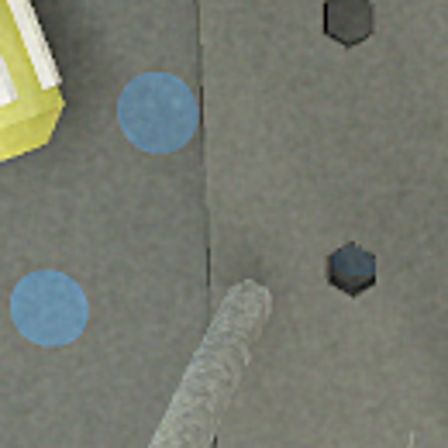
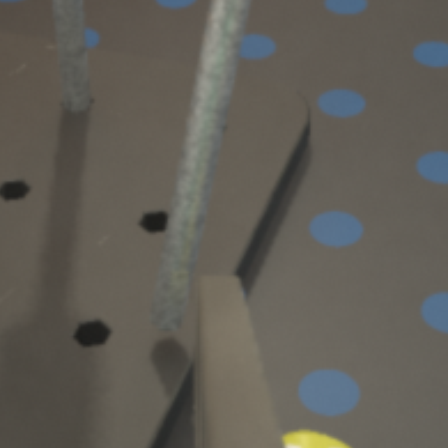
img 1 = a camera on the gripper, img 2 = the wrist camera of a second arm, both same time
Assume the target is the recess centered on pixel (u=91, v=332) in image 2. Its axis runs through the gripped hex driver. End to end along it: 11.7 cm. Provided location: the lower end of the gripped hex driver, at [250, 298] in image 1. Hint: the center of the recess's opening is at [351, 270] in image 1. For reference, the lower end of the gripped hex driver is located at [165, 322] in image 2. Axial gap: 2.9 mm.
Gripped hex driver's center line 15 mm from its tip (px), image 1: [217, 366]
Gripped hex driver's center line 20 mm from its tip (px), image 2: [190, 197]
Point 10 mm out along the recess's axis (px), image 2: [86, 280]
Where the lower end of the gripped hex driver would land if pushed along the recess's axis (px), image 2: [166, 337]
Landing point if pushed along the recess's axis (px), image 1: [253, 293]

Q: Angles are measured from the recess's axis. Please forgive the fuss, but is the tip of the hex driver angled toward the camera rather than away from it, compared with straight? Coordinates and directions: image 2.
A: Yes

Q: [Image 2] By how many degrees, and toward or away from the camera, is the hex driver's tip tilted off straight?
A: 11 degrees, toward the camera.

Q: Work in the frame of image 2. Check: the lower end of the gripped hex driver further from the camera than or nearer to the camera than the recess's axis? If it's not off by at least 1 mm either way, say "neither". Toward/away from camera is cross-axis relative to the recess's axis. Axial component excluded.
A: Nearer

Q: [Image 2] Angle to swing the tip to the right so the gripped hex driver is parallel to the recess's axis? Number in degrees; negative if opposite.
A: +13

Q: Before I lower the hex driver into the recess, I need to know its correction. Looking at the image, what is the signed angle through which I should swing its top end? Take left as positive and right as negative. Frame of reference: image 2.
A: 13°
